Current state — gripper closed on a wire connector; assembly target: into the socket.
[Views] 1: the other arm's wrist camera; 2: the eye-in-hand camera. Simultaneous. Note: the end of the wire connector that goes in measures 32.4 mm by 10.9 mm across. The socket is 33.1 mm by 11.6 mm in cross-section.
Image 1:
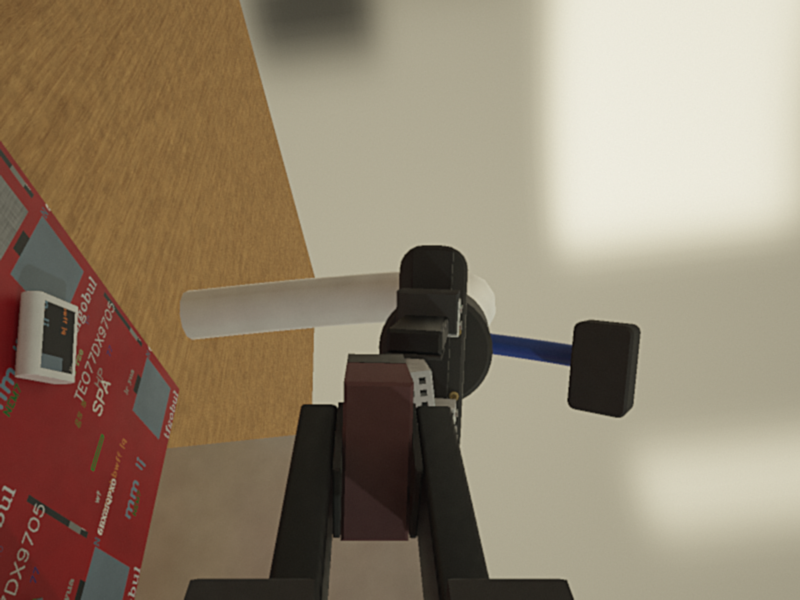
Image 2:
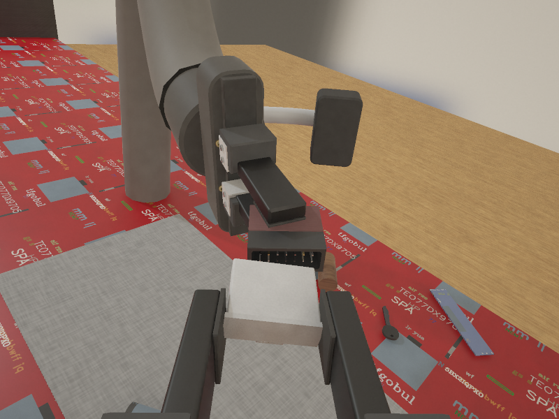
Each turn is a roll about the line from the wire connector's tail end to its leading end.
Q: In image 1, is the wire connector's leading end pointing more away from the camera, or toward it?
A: Toward
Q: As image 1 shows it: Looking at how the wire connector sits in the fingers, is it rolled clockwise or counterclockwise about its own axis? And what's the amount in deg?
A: Counterclockwise, 8 degrees
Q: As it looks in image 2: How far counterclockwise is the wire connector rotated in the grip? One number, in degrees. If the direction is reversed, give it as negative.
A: -8
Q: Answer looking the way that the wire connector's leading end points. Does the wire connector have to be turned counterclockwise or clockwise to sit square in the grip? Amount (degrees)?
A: Counterclockwise, 8 degrees
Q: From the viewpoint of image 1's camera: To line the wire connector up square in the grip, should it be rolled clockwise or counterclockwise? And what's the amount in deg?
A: Clockwise, 8 degrees
